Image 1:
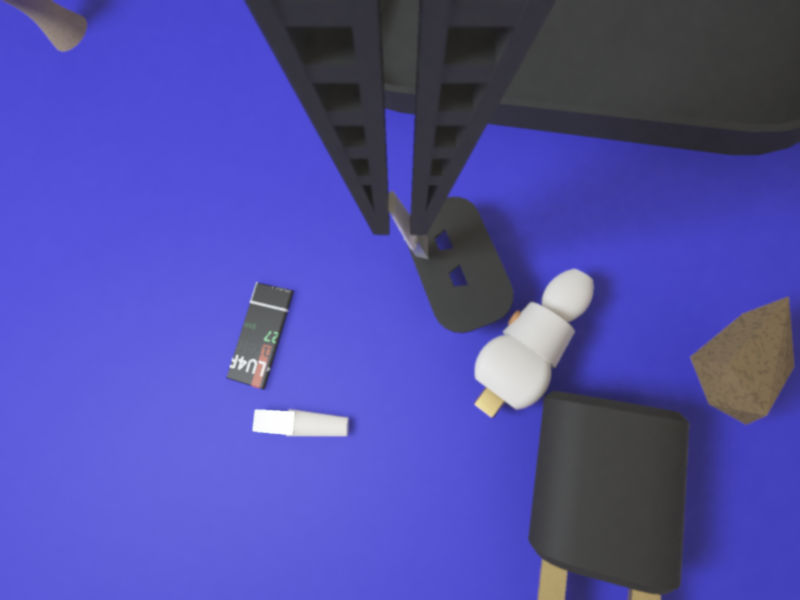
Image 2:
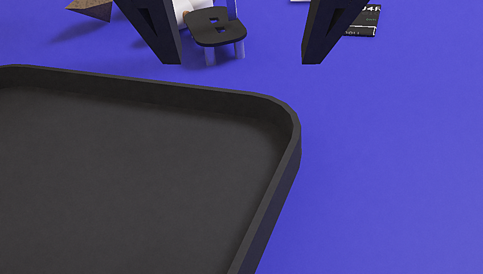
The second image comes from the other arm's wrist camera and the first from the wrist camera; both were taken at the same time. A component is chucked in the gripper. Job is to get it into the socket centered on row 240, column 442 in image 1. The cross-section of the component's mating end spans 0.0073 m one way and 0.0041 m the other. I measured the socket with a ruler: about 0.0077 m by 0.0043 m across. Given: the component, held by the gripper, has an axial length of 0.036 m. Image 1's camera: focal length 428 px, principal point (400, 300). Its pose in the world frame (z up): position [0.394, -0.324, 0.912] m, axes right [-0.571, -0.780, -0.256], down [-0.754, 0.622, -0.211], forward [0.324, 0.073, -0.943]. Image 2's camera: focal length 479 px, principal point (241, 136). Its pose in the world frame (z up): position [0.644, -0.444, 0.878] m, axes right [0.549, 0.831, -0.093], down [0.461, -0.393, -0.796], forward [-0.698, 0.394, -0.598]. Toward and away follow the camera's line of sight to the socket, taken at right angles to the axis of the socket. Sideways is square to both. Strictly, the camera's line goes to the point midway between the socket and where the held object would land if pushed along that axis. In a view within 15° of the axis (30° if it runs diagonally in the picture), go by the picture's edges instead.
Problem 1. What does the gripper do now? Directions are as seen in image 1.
Turn the component 19° counterclockwise, as seen from its top. Move the component 7.2 mm right. Then push it straight in.
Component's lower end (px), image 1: (422, 249)
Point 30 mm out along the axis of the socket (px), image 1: (424, 202)
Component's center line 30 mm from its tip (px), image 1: (398, 211)
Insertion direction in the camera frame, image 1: [0.26, 0.21, 0.94]
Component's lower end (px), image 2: (233, 18)
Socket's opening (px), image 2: (221, 29)
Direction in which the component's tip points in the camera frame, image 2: [0.09, 0.80, 0.60]
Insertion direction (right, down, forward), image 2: [0.09, 0.80, 0.60]
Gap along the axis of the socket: 3.9 mm
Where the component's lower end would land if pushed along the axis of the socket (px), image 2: (233, 25)
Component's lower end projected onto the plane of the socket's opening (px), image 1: (424, 252)

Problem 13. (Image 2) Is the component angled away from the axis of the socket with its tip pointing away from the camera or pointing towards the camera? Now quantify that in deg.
0°

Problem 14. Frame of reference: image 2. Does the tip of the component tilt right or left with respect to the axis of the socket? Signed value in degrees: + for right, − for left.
0
